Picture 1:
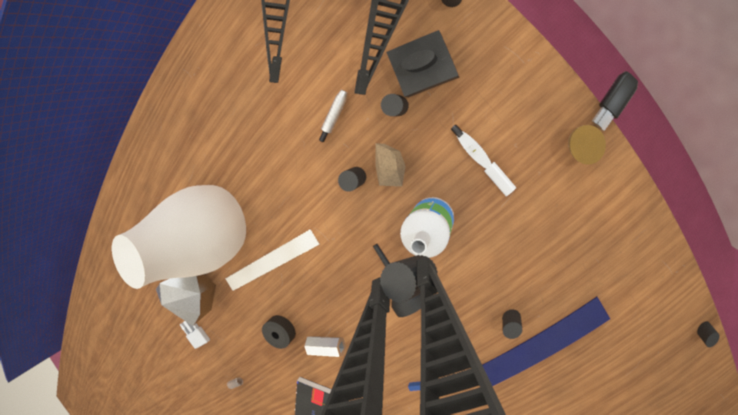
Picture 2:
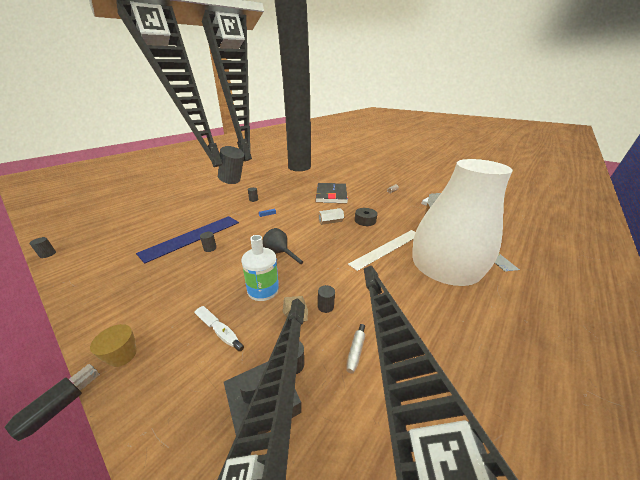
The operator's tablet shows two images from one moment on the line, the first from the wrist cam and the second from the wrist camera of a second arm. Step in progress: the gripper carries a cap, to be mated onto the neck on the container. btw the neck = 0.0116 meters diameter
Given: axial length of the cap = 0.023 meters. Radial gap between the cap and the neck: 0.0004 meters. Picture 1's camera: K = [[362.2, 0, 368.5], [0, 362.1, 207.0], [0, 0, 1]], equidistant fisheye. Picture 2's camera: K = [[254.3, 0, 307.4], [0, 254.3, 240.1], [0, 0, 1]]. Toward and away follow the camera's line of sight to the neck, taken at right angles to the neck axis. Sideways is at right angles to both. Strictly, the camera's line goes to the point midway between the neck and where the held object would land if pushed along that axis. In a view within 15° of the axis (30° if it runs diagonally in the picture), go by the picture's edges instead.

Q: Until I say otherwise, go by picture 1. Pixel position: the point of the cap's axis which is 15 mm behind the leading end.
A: (406, 278)
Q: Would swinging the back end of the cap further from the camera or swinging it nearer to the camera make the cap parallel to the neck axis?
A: further
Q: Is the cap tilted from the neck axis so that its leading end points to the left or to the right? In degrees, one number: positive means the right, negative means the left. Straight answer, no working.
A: 20
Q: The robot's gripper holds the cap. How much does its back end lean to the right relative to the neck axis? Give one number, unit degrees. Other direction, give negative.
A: -20
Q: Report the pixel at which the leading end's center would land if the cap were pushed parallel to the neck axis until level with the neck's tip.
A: (438, 230)
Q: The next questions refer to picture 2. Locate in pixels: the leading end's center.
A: (229, 177)
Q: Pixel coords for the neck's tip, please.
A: (256, 237)
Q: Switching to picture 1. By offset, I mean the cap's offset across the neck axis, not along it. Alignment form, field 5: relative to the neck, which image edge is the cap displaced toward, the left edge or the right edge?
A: Right edge
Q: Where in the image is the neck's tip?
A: (418, 246)
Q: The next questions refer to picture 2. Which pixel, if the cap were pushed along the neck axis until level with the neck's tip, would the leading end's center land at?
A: (241, 245)
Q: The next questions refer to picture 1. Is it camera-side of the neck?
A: Yes.
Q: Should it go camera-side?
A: No.
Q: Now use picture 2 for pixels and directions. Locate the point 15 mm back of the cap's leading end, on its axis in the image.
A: (231, 161)
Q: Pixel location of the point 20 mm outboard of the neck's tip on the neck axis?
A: (253, 220)
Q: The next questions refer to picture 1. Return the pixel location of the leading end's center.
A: (421, 273)
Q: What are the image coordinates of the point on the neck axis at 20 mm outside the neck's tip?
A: (412, 257)
